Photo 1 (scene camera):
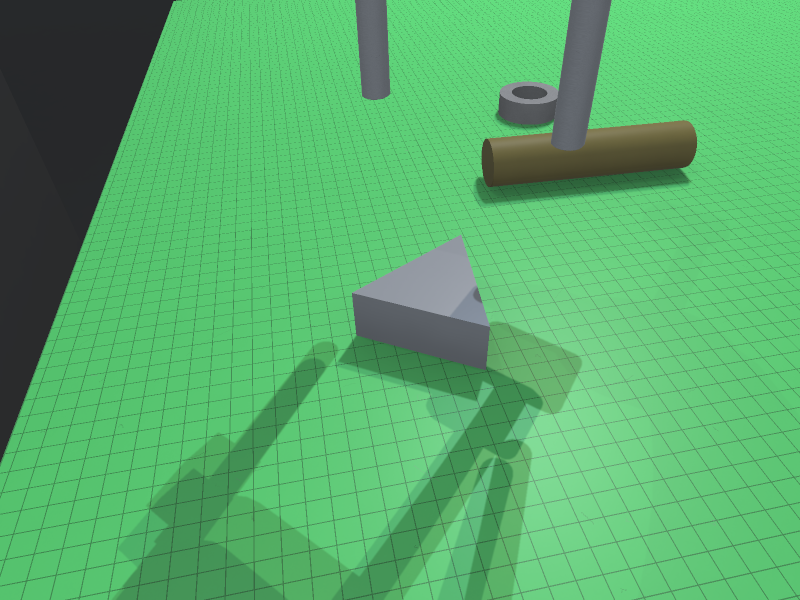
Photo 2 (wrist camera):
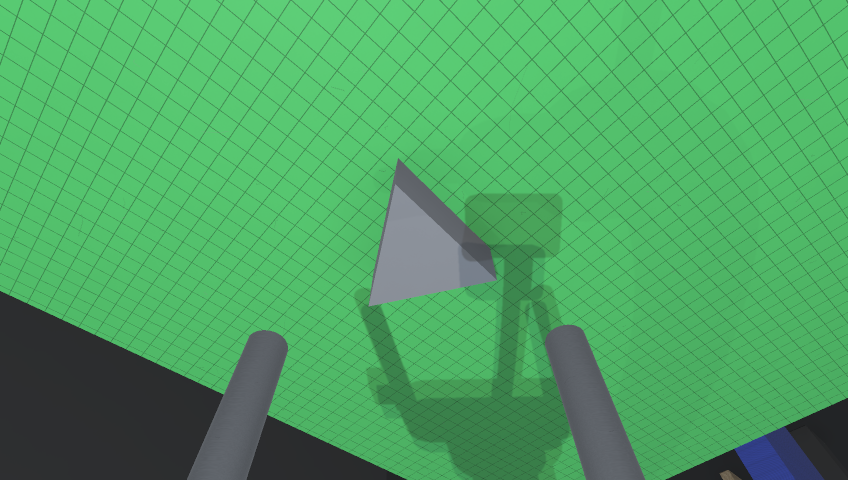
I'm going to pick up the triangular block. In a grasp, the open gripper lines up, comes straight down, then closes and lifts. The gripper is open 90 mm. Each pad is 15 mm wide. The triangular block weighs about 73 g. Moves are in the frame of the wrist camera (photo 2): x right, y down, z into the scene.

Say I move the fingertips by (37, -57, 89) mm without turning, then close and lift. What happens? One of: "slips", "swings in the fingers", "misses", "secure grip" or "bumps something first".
bumps something first

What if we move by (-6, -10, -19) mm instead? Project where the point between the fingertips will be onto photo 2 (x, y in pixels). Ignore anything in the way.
(395, 324)

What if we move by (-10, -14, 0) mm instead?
(387, 302)
